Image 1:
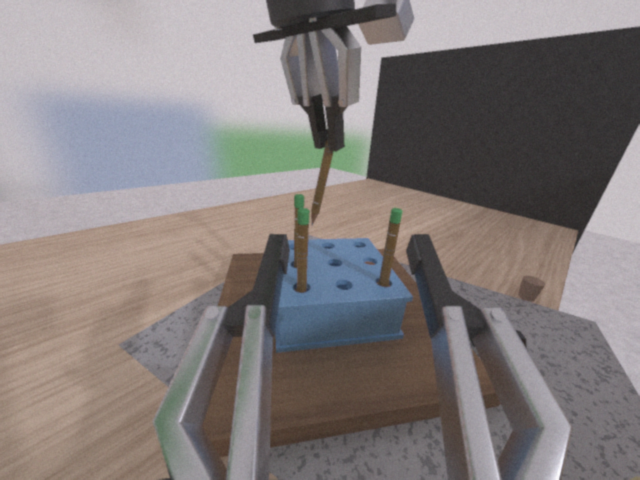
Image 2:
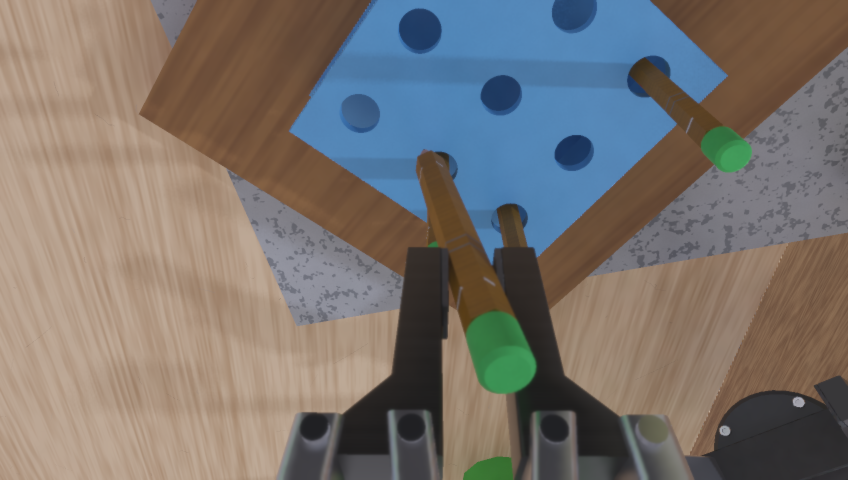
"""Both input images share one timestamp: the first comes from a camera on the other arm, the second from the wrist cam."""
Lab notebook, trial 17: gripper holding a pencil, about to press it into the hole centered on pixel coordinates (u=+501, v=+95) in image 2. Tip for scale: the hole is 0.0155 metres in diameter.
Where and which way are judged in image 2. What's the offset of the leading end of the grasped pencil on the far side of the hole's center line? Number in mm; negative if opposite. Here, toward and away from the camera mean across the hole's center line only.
2.7
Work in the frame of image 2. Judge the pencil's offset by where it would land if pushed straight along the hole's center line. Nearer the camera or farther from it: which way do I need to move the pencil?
Nearer the camera.
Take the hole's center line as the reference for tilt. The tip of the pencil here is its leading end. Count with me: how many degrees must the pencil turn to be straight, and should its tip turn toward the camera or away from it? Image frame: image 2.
5.1 degrees, toward the camera.
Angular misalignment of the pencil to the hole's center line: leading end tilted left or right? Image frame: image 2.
left
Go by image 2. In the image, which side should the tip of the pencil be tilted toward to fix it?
Right
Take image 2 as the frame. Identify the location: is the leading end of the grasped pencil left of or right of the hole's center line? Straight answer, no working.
left
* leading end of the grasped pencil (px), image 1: (311, 225)
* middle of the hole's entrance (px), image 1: (335, 262)
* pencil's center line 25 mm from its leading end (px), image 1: (317, 202)
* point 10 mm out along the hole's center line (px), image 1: (335, 254)
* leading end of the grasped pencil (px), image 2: (424, 150)
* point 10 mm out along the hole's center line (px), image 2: (504, 104)
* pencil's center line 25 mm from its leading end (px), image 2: (433, 175)
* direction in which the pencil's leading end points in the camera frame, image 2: [-0.11, -0.44, 0.89]
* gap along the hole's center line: 34.1 mm
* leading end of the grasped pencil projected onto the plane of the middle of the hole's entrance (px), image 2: (425, 114)
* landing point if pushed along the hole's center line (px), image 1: (310, 254)
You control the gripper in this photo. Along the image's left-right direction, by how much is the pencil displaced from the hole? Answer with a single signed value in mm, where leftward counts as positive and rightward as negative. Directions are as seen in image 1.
+26.1 mm
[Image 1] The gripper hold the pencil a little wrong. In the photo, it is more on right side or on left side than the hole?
Left side
